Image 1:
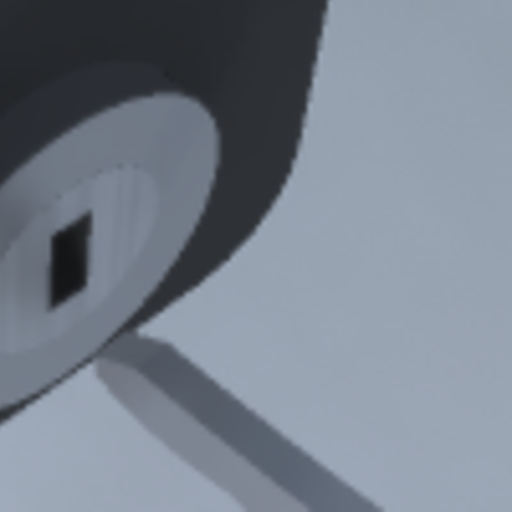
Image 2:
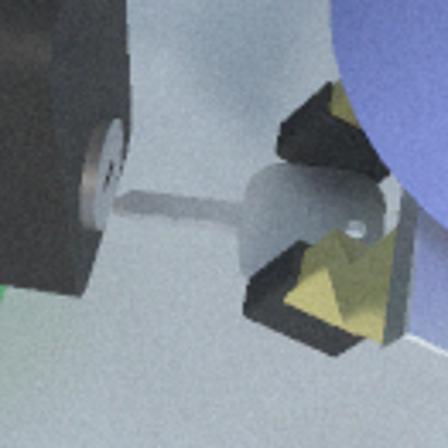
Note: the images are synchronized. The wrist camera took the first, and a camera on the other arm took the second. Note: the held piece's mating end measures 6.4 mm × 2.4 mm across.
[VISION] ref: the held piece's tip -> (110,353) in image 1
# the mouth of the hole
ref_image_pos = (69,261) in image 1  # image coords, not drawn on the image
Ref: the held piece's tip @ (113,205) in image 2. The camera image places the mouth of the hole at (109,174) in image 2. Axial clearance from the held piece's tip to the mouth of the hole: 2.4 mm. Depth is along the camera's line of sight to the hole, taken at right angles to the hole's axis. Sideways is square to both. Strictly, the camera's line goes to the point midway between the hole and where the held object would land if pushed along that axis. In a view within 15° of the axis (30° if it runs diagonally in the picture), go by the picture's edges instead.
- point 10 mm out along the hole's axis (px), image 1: (216,392)
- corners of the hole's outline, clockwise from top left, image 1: (50,235), (91,208), (86,286), (47,312)
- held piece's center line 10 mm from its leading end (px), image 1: (256,473)
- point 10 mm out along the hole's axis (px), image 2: (161,182)
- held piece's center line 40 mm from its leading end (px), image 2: (330,231)
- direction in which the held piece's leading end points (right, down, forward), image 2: [-0.99, -0.11, 0.06]
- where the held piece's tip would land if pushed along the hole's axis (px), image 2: (101,203)
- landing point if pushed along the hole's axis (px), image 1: (78,323)

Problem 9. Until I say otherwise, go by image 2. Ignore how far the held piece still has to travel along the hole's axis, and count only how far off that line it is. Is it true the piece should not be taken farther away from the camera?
No

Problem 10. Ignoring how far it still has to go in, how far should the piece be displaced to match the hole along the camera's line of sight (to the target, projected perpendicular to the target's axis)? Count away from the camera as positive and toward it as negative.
+3.1 mm

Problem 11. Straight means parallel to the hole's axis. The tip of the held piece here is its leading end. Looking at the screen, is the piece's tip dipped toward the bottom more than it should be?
Yes

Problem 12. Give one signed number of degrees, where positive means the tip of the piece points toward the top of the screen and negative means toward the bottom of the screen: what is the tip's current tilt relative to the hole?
-2

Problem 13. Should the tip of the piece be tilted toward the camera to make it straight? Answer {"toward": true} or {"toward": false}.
{"toward": false}

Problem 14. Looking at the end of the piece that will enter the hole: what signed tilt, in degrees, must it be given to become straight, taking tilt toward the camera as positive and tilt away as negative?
-2°
